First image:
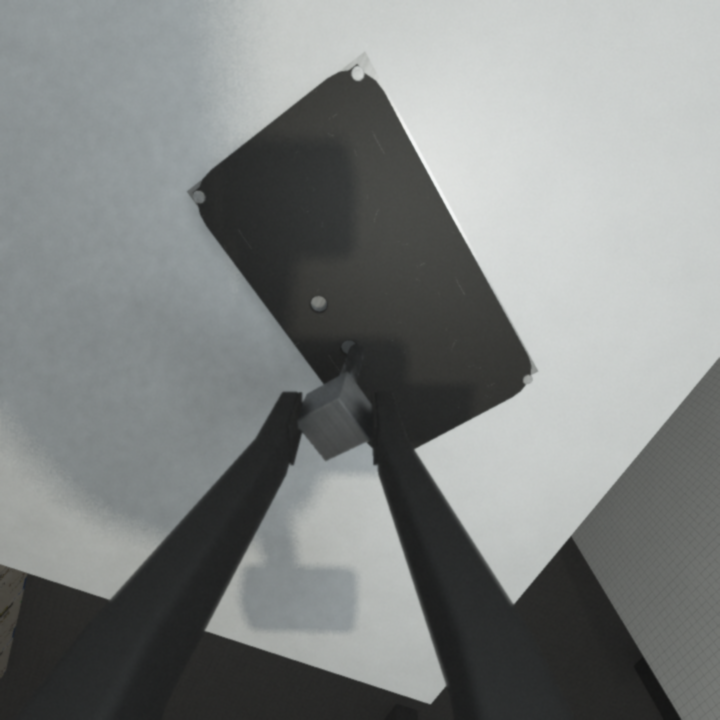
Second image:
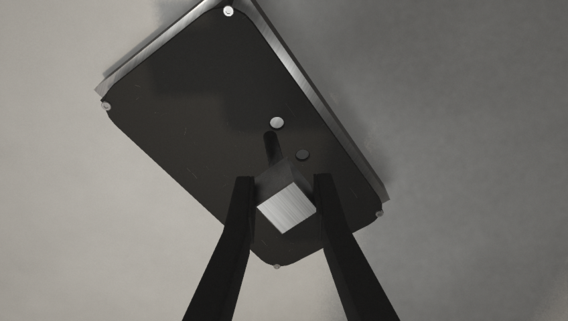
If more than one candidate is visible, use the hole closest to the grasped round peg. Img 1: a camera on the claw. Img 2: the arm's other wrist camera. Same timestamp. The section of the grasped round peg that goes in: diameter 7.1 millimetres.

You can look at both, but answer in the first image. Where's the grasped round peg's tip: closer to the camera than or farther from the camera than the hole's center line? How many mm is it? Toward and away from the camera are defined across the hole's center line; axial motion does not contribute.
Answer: closer, 3 mm
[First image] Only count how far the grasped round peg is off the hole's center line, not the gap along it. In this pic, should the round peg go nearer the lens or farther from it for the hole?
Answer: Farther
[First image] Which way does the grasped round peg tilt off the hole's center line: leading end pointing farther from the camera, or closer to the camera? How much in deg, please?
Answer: closer, 5°
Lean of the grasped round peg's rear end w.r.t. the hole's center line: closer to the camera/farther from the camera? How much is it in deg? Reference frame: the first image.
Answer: farther, 5°
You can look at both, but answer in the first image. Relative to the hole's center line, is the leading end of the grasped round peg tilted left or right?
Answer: right
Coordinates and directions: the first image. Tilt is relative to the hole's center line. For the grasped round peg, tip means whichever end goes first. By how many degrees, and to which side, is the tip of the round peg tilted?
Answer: 5° to the right
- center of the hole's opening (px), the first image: (349, 348)
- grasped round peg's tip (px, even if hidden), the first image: (356, 350)
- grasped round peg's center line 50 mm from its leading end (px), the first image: (338, 410)
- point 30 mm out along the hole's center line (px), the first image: (345, 373)
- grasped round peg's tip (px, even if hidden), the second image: (269, 136)
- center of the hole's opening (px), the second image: (277, 123)
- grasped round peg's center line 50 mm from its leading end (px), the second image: (283, 190)
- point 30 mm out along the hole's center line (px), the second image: (278, 154)
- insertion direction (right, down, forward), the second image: [-0.04, -0.55, 0.84]
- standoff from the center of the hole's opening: 10 mm
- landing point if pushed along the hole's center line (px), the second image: (269, 127)
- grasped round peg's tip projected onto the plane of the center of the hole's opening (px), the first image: (357, 343)
